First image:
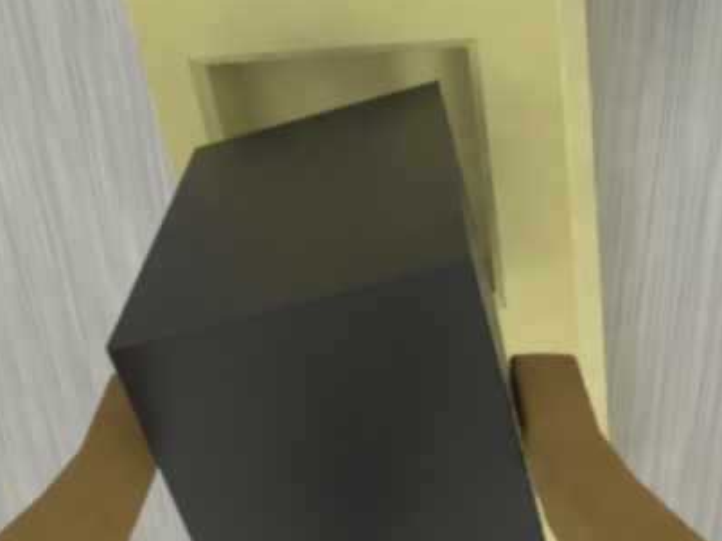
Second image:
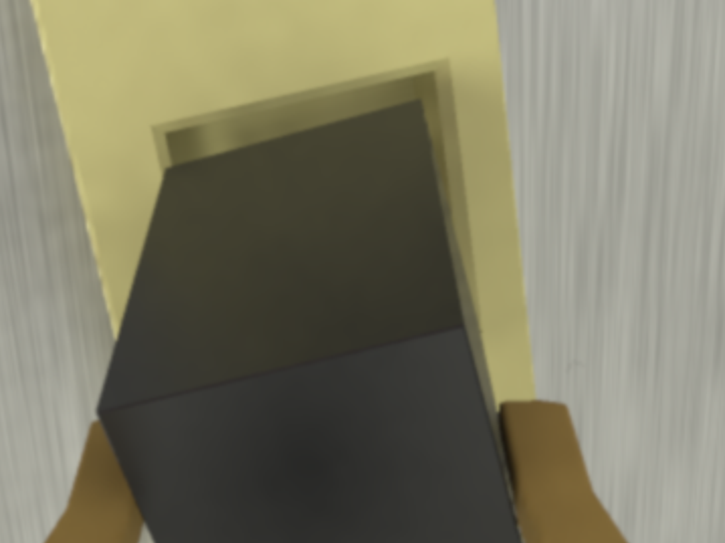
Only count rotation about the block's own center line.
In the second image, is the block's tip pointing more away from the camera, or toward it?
away
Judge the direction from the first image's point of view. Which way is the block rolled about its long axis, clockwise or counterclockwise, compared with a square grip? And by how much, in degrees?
counterclockwise, 12.9°
